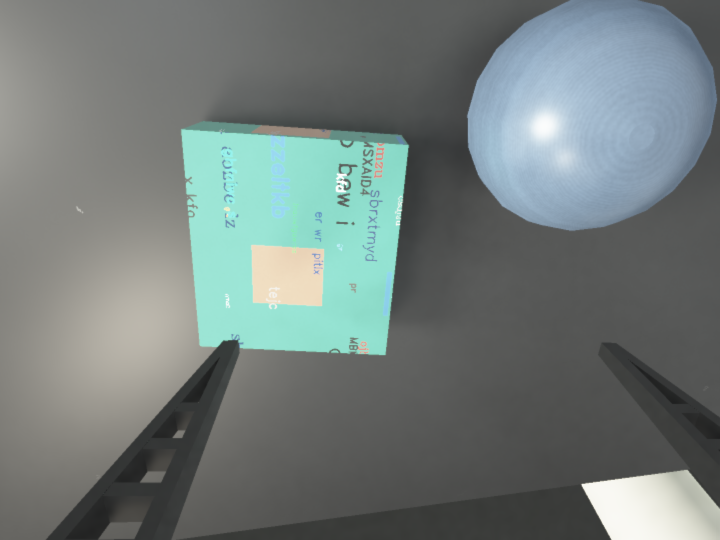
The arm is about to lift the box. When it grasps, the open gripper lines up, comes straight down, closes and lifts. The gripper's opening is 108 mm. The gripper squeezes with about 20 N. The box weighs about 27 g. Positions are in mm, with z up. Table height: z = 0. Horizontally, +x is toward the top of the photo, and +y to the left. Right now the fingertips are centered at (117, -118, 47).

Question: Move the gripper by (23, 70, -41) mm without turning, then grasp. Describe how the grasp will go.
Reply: A finger hits the box on the way in.

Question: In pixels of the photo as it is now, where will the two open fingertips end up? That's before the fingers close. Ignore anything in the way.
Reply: (60, 230) and (364, 233)
